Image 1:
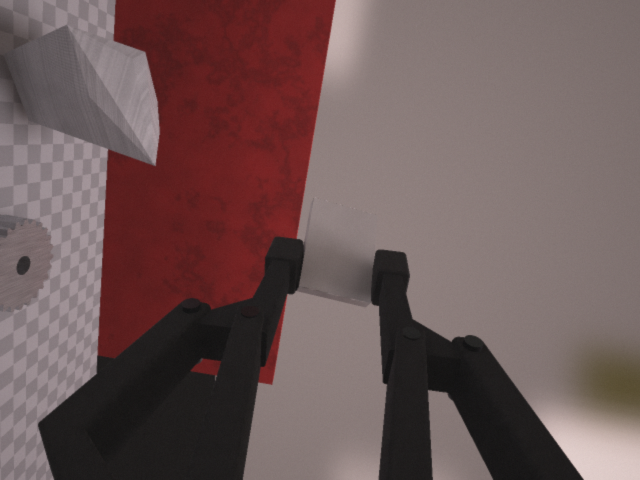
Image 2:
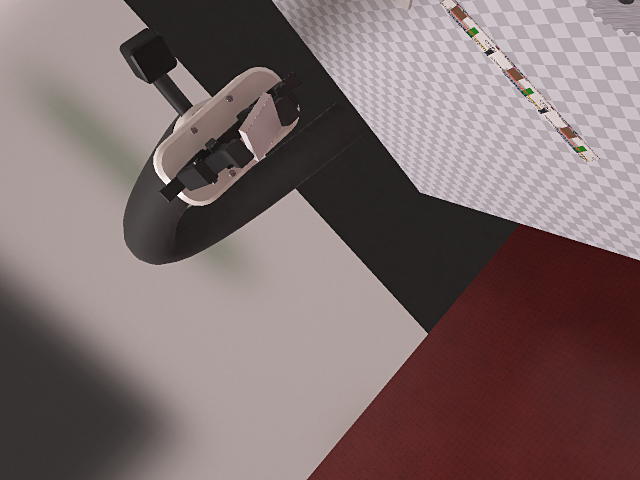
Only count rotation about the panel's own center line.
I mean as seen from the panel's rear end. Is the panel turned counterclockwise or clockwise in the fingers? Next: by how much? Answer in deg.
Clockwise, 15.4°
